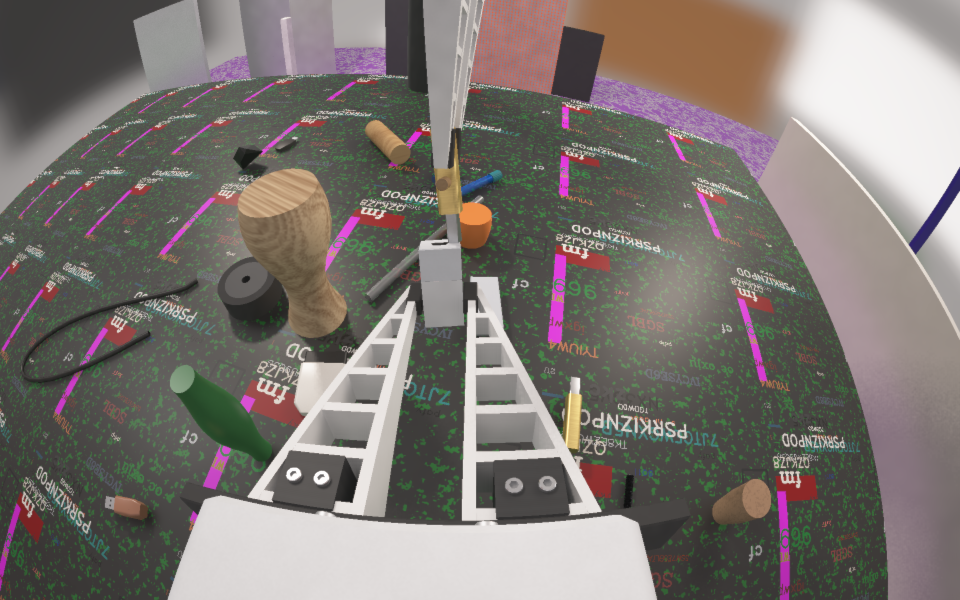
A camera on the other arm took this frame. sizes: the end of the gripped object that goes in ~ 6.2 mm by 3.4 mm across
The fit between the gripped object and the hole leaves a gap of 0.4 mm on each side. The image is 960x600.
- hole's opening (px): x=439, y=243
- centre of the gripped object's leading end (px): x=454, y=241
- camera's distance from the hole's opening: 16.5 cm
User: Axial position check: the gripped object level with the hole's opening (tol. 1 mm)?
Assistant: yes
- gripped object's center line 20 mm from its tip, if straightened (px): x=452, y=195
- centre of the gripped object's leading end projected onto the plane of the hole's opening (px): x=454, y=243
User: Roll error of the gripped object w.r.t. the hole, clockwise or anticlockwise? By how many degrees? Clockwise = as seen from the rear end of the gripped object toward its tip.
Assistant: Hard to tell from this view: probably between 36° clockwise and 4° clockwise. A closer look or another angle would help.
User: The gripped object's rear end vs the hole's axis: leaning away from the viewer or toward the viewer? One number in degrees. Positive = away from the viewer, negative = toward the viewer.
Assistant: -2
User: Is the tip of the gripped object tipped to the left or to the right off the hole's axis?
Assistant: right
